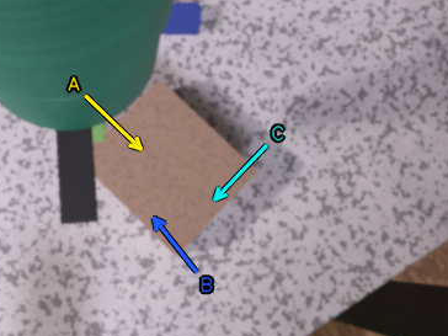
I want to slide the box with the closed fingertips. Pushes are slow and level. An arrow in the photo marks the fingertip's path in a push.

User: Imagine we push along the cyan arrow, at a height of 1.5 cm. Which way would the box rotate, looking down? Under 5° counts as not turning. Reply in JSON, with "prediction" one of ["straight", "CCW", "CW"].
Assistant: {"prediction": "CW"}
